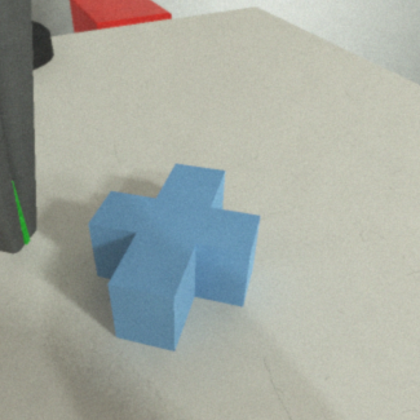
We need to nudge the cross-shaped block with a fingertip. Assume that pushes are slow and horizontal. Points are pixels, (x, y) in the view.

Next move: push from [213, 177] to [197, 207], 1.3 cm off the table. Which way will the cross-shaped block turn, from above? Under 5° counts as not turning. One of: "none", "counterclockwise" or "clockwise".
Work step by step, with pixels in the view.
In the view, it goes mostly down.
The center of mass is at [175, 247].
The push's line passes through the center of mass.
Pushing down, through the center of mass, slides it with almost no turn.
Answer: none
